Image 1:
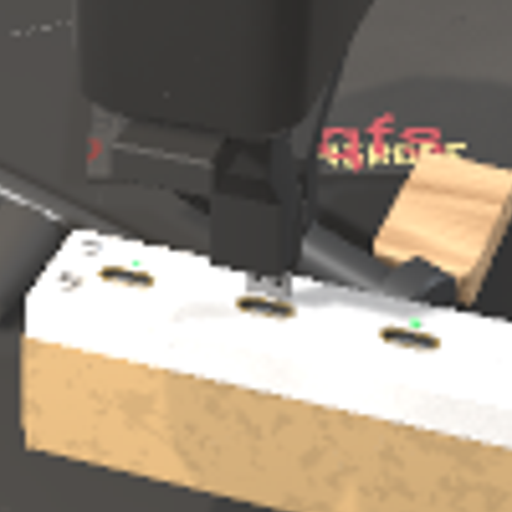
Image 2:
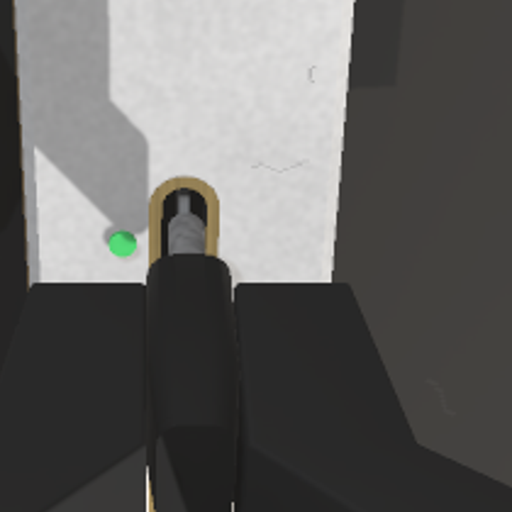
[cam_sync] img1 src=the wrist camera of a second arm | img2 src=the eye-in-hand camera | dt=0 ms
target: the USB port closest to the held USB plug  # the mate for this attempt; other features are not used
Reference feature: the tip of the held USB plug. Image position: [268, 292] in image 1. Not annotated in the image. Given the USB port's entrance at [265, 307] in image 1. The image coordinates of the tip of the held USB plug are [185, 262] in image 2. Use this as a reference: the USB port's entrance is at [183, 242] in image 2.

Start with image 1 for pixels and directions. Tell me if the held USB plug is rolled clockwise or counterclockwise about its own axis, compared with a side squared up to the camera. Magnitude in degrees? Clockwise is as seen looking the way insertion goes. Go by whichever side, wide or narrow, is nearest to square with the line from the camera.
Can't tell exactly from this view: probably between 41.0° clockwise and 1.0° counterclockwise. I'd look again from closer, or from another side.

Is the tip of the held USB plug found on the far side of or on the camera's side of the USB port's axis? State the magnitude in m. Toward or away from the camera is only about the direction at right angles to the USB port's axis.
camera's side, 0.0001 m

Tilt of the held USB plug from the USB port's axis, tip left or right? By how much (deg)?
0.0°
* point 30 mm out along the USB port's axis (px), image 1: [271, 161]
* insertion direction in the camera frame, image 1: [-0.02, 0.87, 0.49]
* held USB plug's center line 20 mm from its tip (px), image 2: [193, 438]
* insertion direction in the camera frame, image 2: [0.00, -0.58, 0.81]
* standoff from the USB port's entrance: 0.0033 m
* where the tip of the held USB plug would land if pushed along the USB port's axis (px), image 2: [184, 238]
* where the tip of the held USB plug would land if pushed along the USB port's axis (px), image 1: [267, 307]
